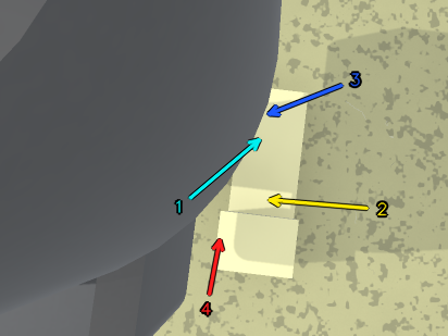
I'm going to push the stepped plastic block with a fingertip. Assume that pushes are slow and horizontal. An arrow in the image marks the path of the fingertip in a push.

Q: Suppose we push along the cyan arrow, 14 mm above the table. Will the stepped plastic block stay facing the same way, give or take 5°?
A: No
